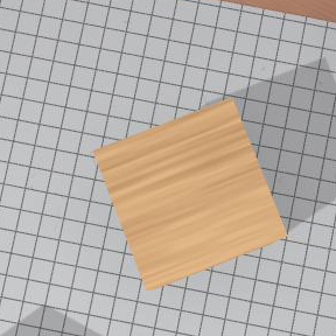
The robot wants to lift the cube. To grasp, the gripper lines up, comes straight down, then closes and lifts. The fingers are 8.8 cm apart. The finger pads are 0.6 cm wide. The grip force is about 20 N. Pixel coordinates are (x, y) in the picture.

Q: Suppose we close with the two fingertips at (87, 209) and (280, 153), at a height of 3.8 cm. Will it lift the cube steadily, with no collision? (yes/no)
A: yes
